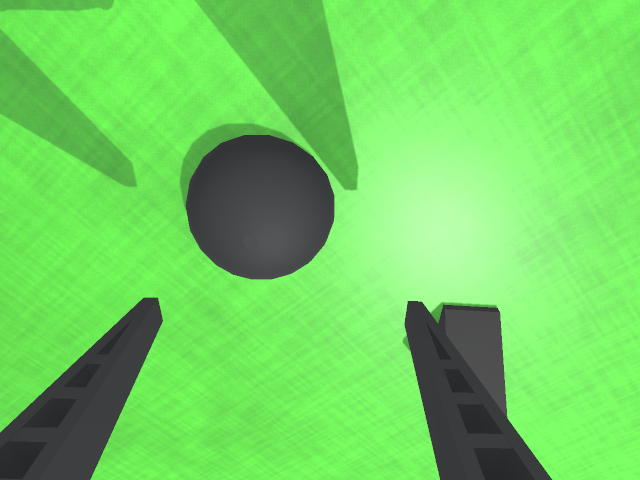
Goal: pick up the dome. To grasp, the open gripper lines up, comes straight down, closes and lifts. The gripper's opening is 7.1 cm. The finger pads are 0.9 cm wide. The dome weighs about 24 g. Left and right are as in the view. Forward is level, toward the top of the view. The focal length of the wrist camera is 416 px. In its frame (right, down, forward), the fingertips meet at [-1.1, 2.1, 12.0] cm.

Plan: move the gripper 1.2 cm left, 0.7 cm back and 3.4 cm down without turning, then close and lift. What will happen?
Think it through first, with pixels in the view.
Open fingertips: [163, 265] and [355, 268]
Their height above the table: 1.1 cm
Way in: clear.
The fingers overlap it by 1.1 cm from their tips.
They meet a corner or a slope.
That's too steep for friction to hold.
Answer: It slips out of the fingers as they lift.

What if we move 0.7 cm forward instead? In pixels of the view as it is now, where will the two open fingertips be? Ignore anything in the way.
[155, 289] and [408, 293]

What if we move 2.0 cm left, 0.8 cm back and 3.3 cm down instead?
[139, 269] and [332, 272]

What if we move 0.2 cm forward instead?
[159, 302] and [406, 306]

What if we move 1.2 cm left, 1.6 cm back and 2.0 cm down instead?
[154, 309] and [357, 312]
